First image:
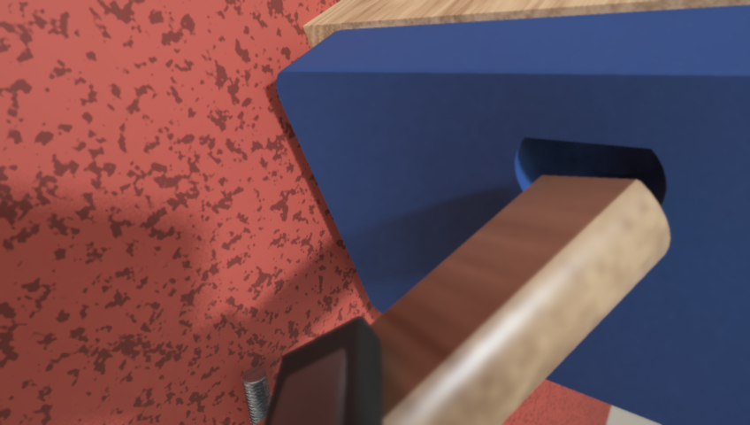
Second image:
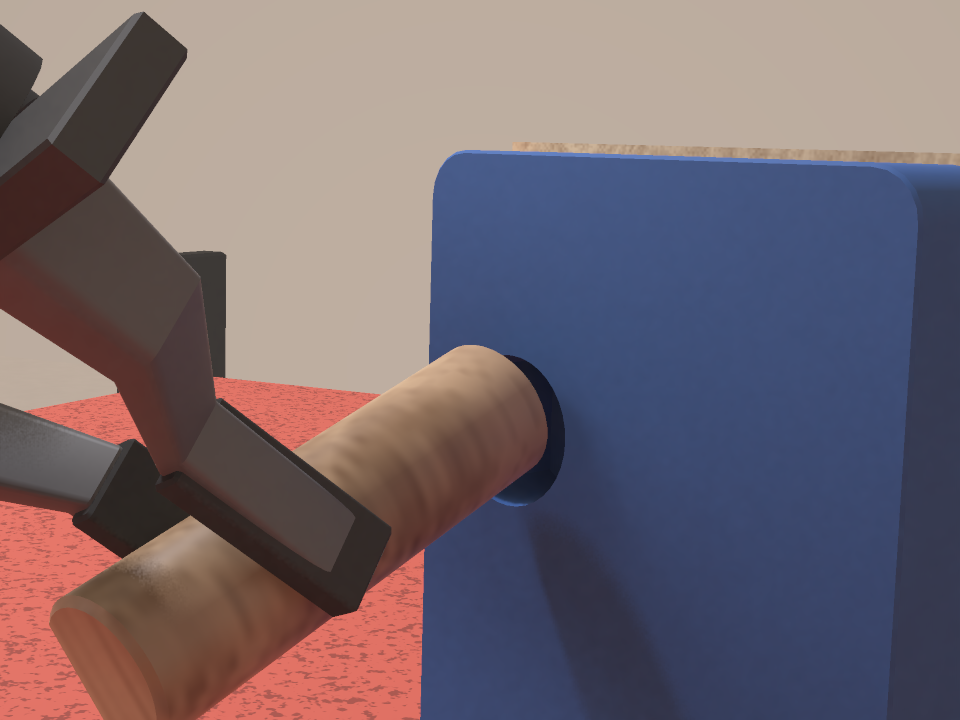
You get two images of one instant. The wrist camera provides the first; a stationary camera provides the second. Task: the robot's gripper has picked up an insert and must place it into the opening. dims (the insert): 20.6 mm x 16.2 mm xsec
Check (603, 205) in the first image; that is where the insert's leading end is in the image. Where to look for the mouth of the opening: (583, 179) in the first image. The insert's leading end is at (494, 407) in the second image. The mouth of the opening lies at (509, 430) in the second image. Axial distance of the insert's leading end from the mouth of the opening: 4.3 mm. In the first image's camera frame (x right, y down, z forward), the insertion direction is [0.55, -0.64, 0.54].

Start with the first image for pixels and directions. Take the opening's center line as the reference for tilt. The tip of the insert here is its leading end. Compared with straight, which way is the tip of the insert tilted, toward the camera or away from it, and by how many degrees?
Toward the camera, 11°
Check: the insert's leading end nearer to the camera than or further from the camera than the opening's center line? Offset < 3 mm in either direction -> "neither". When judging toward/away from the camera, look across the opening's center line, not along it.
neither
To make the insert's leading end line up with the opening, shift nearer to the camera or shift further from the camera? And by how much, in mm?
0.4 mm further
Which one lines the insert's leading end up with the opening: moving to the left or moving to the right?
left
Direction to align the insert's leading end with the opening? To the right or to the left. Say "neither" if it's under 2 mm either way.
left
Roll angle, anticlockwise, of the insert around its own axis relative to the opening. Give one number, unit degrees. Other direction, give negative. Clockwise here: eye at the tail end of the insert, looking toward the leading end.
22
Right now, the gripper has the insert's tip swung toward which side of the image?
Right
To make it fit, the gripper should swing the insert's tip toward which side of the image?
Left
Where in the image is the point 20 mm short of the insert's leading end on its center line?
(511, 292)
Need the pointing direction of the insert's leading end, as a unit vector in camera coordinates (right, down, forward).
[0.76, -0.60, 0.26]
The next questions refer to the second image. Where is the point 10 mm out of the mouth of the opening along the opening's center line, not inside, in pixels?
(460, 437)
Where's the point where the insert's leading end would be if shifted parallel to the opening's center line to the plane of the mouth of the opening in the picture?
(514, 404)
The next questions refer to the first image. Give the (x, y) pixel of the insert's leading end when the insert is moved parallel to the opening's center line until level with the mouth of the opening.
(611, 188)
